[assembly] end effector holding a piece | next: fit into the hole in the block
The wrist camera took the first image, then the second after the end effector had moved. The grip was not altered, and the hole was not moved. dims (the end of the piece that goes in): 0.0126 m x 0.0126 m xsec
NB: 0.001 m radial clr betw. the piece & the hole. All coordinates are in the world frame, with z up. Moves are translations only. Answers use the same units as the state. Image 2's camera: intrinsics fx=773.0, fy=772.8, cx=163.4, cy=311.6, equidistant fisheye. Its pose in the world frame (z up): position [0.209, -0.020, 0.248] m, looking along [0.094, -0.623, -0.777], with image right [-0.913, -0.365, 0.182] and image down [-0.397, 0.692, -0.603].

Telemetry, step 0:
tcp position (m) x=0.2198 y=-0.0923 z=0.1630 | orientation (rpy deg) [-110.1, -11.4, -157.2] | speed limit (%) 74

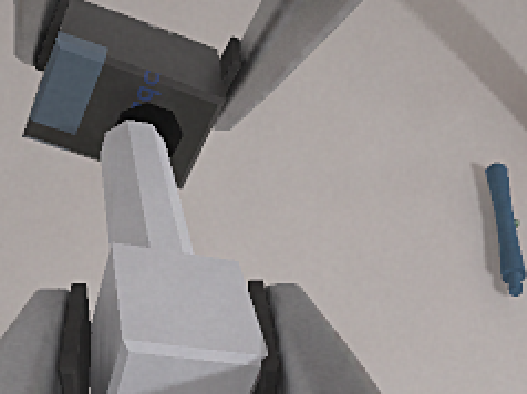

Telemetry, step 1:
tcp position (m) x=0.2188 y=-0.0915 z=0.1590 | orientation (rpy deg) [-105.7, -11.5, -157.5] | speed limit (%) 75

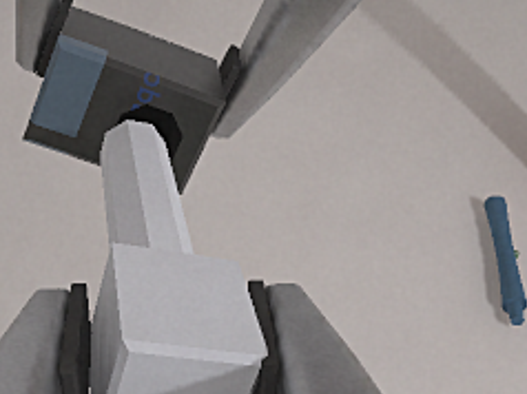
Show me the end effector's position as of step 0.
x=0.2198 y=-0.0923 z=0.1630
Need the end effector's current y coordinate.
-0.0915
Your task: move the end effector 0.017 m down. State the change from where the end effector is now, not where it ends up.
x=0.0000 y=0.0000 z=-0.0170
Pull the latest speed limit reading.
75%
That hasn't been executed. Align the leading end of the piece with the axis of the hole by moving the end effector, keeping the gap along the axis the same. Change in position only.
x=-0.0030 y=-0.0008 z=-0.0008
